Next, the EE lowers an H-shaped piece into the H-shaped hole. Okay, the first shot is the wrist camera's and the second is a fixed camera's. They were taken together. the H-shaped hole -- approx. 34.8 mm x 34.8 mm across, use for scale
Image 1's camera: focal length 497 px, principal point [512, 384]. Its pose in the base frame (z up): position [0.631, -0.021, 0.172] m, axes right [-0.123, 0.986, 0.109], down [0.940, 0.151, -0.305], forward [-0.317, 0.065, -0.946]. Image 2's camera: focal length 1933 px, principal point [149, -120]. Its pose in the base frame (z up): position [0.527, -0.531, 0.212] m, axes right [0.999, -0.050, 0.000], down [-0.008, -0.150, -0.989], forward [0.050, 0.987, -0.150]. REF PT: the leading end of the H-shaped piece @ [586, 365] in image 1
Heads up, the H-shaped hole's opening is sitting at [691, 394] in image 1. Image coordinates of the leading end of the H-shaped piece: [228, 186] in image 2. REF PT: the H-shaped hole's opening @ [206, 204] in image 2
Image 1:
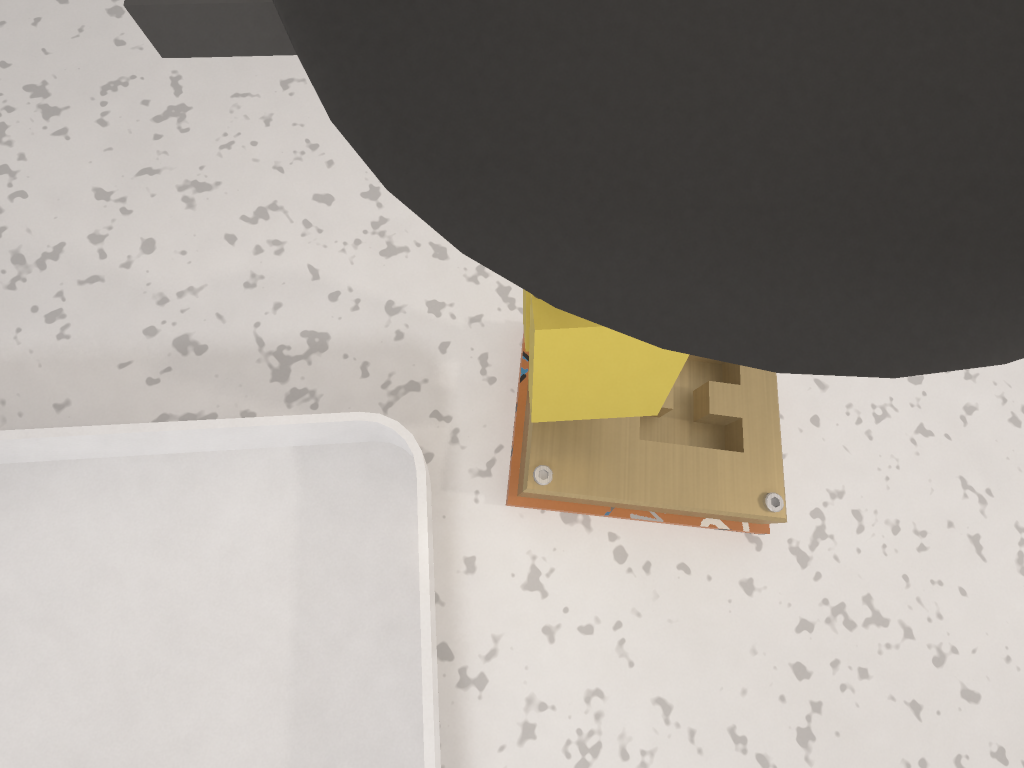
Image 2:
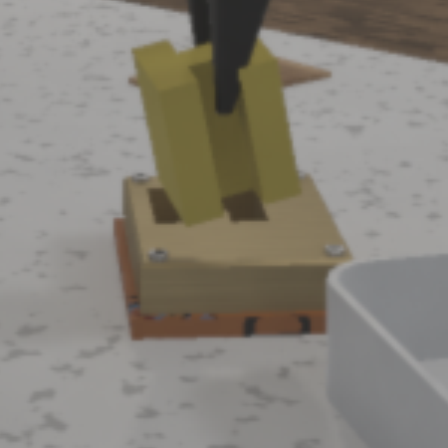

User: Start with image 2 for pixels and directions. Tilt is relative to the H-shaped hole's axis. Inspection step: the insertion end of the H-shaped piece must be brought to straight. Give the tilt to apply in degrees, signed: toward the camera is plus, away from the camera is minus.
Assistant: 10°
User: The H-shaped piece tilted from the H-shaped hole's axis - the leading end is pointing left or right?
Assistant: right
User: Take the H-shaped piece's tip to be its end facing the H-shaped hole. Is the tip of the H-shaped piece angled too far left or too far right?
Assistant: Too far right
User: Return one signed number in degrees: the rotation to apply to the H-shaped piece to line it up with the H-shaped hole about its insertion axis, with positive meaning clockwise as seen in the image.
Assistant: 8
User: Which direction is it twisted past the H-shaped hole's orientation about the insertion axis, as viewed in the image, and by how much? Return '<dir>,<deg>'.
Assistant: counterclockwise,8
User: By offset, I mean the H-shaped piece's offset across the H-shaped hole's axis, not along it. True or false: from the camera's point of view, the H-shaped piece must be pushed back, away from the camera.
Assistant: True
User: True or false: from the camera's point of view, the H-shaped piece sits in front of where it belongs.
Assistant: True
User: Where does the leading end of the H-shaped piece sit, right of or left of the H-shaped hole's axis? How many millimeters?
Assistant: right, 6.5 mm
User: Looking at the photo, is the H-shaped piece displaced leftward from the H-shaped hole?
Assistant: No
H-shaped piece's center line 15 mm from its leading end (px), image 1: [592, 335]
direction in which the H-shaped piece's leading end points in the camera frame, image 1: [0.02, 0.50, 0.87]
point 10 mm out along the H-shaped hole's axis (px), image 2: [206, 173]
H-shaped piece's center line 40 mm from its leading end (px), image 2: [203, 61]
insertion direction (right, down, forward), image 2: [0.00, 0.99, 0.15]
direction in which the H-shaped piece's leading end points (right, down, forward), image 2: [0.19, 0.94, 0.30]
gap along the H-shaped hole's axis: 18.6 mm
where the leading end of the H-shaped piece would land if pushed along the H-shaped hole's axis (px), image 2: [227, 247]
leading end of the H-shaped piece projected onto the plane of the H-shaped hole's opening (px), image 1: [571, 385]
